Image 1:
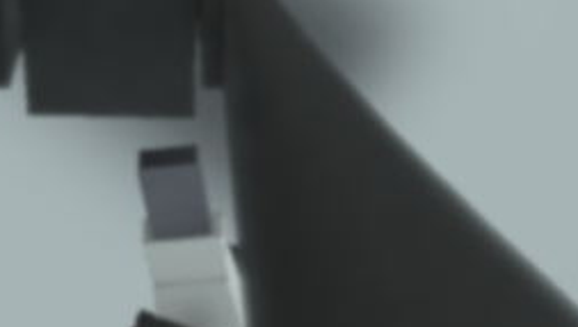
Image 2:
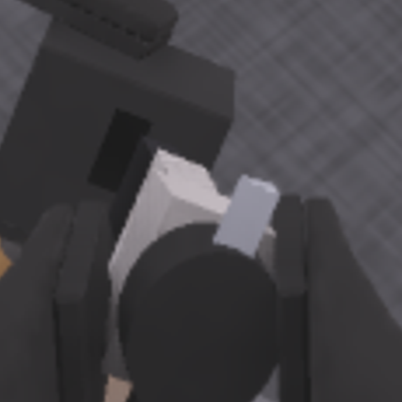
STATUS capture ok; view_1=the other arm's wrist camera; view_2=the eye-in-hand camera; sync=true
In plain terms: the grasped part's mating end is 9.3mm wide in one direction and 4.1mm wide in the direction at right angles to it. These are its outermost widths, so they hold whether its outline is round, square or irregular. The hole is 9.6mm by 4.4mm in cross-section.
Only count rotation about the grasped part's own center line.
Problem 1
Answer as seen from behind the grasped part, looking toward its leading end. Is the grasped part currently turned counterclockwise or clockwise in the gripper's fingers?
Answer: Clockwise
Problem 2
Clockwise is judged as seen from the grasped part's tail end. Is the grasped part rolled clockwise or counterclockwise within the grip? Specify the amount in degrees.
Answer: 25.4° clockwise
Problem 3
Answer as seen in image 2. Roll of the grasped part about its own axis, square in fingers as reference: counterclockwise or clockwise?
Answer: Clockwise
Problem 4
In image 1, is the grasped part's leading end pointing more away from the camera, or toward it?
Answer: Toward
